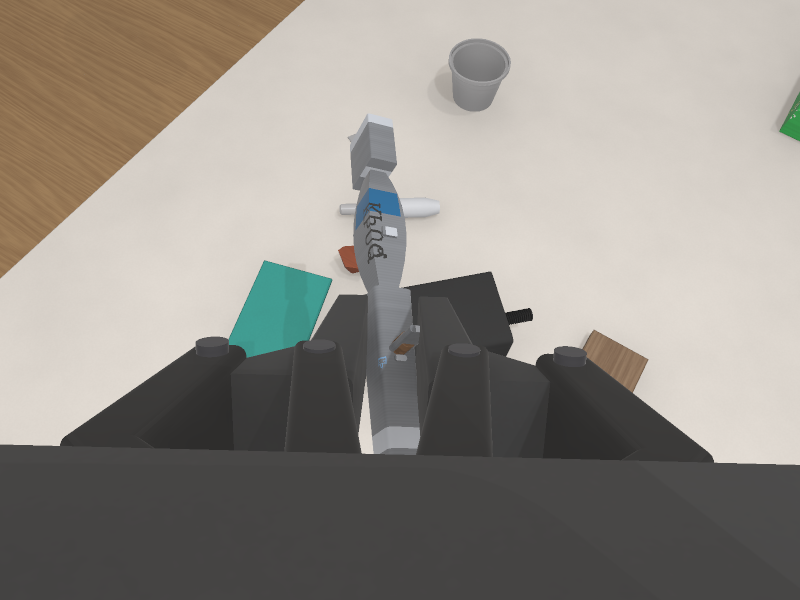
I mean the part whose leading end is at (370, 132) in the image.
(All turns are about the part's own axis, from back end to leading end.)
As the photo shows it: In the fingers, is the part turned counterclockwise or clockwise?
Clockwise
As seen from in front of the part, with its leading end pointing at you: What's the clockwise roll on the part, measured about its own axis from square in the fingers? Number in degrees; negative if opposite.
-24
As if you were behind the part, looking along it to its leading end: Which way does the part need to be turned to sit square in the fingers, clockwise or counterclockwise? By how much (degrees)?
24° counterclockwise
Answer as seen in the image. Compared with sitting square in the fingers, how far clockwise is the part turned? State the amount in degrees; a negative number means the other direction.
24
